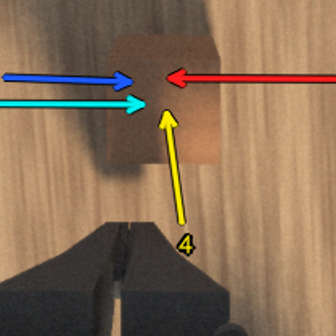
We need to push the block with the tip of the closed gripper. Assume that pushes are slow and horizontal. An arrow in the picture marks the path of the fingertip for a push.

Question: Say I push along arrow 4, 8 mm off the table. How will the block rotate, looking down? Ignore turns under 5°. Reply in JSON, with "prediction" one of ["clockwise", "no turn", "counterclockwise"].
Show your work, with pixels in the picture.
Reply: The push goes from [181, 222] to [166, 113].
In the picture, it goes mostly up.
The center of mass is at [164, 93]. Projected to the push's height, it's at [164, 88].
The push's line passes through the center of mass.
Pushing up, through the center of mass, slides it with almost no turn.
Answer: {"prediction": "no turn"}
